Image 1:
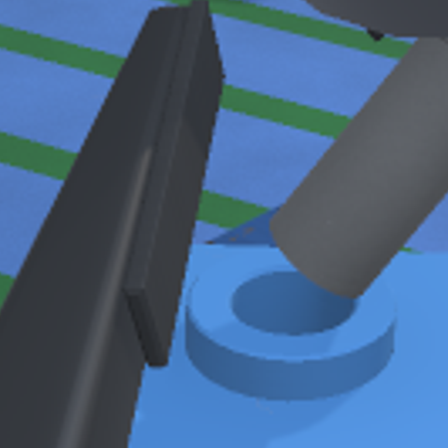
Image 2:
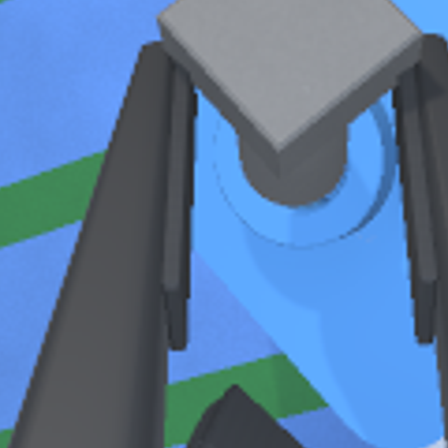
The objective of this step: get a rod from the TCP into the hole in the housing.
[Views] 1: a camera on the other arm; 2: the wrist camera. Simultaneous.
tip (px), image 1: [318, 255]
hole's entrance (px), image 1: [292, 298]
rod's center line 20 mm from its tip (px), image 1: [417, 134]
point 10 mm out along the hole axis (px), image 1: [296, 227]
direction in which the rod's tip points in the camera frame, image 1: [-0.63, 0.75, 0.19]
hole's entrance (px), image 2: [295, 156]
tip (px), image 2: [293, 154]
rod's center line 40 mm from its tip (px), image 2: [289, 41]
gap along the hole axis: 7.0 mm
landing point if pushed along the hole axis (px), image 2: [313, 149]
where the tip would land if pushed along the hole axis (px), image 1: [314, 304]
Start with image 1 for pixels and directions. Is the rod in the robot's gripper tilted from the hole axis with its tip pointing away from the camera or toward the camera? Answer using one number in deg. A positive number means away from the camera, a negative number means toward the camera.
-3
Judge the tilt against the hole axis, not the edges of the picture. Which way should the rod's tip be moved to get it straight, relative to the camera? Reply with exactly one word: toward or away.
away
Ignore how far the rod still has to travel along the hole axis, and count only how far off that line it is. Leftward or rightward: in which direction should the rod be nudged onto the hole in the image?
Leftward
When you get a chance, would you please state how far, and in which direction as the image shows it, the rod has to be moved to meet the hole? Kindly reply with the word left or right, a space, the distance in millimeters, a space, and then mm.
left 2.8 mm
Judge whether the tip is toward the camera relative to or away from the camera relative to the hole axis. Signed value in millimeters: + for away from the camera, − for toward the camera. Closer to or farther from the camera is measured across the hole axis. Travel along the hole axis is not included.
-1.2
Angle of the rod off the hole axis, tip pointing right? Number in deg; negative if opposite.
-33
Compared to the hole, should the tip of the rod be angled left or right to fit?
Right.
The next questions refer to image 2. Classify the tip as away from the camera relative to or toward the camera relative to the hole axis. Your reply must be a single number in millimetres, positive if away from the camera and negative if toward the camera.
-3.0
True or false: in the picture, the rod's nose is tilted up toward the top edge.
False
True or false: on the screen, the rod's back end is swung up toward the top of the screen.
True
